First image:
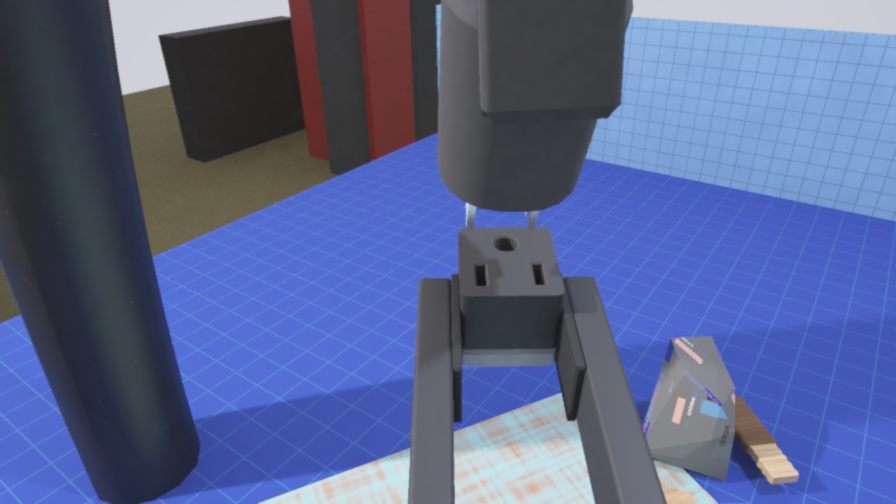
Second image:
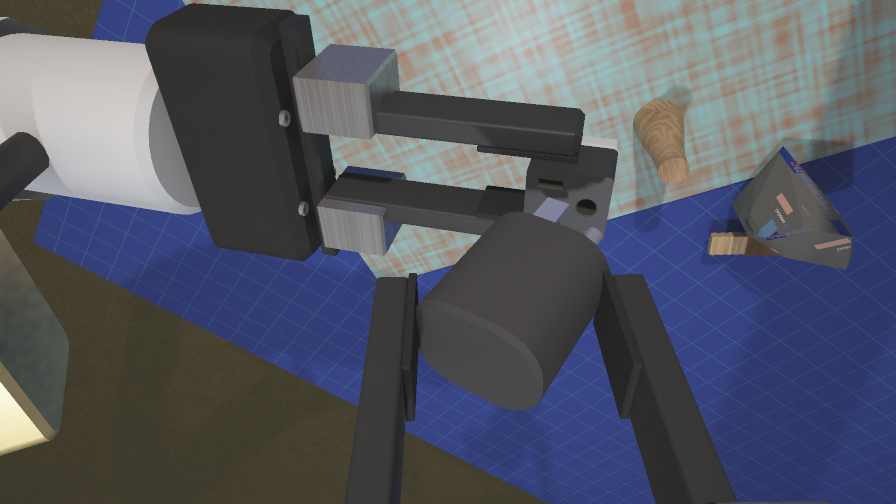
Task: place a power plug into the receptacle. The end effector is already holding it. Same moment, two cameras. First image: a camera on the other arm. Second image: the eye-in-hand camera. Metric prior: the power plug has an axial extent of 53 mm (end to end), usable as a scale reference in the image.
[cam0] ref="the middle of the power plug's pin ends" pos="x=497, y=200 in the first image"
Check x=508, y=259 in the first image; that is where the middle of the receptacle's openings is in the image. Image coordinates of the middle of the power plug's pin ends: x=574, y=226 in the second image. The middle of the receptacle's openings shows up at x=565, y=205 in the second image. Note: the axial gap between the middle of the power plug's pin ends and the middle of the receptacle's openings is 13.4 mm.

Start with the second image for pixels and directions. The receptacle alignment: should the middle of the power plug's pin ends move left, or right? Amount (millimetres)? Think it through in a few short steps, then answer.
Tip at x=574, y=226, receptacle at x=565, y=205
Gap along the axis ≈ 13.4 mm
Pushed straight in, it lands at x=580, y=199
Its miss has a component of 12.6 px right
Scale that way ≈ 3.49 px/mm
Offset = 12.6 / 3.49 = 3.6 mm
So: Left, 3.6 mm

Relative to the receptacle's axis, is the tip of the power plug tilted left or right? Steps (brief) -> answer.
Tip at x=574, y=226
50 mm back along its center line: x=479, y=349
If it were straight, that would be at x=544, y=364
The difference has a component of 67.8 px left
At about 4.68 px/mm, that's 67.8 / 4.68 = 14.5 mm
Its back end leans asin(14.5 / 50) = 17° that way, so its tip points right
So: Right

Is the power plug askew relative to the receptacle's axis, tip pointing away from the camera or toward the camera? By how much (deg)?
Toward, 4 degrees

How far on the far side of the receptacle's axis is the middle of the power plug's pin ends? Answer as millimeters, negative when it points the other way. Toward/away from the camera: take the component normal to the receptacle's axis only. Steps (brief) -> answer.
The second image: tip at x=574, y=226, receptacle at x=565, y=205
The first image: tip at x=497, y=200, receptacle at x=508, y=259
Let g be the gap along the axis, d the offset away from the second image's camera, and s the offset to the right in the second image
s ≈ 3.6 mm
In the second image it looks 5.2 mm out along the axis: 0.57 g + 0.82 d - 0.01 s = 5.2
In the first image it looks 12.6 mm out along the axis: 0.78 g + 0.04 d + 0.63 s = 12.6
Solving: g = 13.4 mm, d = -2.9 mm
So: -2.9
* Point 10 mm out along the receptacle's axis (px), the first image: x=510, y=223
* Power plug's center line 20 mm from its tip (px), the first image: x=508, y=133
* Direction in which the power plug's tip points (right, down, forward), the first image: [-0.03, 0.57, 0.82]
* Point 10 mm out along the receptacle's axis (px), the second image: x=561, y=224
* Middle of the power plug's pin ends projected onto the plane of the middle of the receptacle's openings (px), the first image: x=495, y=248

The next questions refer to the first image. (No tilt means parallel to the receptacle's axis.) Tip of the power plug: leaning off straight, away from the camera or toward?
Away

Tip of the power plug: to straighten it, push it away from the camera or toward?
Toward
